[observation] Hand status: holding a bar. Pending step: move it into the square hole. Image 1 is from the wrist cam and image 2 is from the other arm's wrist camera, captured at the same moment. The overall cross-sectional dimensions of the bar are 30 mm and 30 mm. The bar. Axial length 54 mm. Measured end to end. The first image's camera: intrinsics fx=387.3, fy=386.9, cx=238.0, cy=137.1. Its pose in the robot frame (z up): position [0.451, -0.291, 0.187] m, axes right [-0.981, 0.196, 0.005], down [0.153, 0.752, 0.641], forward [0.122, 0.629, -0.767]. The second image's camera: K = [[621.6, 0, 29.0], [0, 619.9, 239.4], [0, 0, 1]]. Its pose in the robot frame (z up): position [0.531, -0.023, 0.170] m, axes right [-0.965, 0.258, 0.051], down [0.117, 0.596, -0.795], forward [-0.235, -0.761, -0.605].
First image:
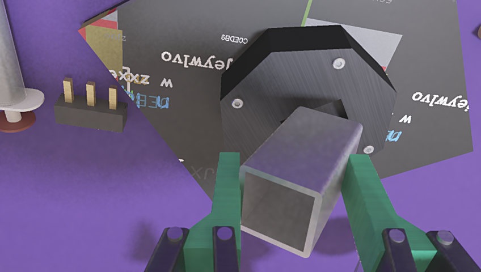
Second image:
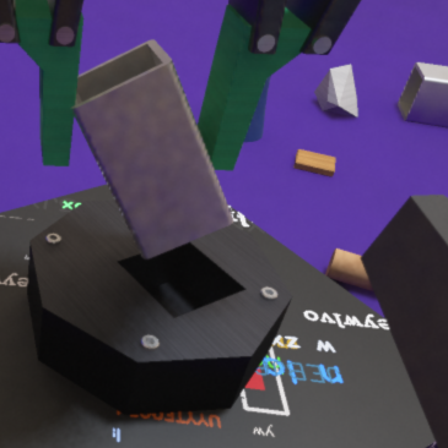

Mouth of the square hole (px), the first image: (319, 132)
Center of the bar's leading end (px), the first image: (323, 143)
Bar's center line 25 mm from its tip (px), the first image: (304, 170)
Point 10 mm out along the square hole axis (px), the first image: (323, 145)
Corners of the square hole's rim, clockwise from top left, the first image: (279, 121), (341, 98), (357, 143), (300, 162)
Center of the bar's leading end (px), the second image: (178, 220)
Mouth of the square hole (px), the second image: (180, 275)
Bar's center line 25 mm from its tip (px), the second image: (150, 156)
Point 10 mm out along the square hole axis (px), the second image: (186, 251)
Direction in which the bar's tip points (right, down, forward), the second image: [0.45, 0.78, 0.44]
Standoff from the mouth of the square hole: 0.0173 m
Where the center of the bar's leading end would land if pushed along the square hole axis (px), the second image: (168, 260)
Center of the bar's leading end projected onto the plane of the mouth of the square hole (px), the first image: (317, 120)
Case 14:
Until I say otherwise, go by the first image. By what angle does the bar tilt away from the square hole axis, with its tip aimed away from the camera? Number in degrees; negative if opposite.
19
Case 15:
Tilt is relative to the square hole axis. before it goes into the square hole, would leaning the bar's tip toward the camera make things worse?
no
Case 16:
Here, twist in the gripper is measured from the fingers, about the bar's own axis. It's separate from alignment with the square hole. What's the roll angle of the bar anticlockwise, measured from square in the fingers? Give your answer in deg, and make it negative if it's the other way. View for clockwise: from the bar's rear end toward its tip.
-2
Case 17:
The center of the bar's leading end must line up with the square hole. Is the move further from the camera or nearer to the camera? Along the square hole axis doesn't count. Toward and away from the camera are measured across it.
Further
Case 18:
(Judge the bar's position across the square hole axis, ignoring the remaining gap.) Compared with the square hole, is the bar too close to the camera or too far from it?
Too close
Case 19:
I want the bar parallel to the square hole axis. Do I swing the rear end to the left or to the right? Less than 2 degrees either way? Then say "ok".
Right
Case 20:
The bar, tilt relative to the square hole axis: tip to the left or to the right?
Right
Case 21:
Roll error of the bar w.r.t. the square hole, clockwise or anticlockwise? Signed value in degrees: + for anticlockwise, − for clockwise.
-27
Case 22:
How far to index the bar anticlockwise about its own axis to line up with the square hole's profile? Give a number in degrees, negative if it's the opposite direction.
27
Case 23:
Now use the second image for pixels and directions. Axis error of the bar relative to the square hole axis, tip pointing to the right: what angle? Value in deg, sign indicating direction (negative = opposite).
30
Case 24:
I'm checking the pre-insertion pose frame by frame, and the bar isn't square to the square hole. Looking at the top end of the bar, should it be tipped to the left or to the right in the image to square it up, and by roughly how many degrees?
To the right, about 30°
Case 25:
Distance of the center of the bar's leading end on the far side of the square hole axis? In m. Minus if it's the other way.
0.0064
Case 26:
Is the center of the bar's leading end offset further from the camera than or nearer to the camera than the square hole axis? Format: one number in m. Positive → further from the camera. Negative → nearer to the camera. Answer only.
0.0064
